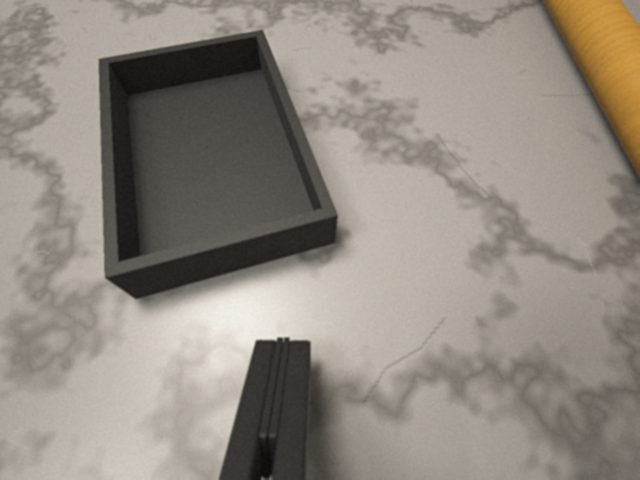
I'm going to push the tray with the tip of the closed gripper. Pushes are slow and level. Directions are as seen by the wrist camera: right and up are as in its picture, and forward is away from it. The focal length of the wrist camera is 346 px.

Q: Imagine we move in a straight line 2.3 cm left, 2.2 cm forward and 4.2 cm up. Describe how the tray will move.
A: It slides along with almost no turn.
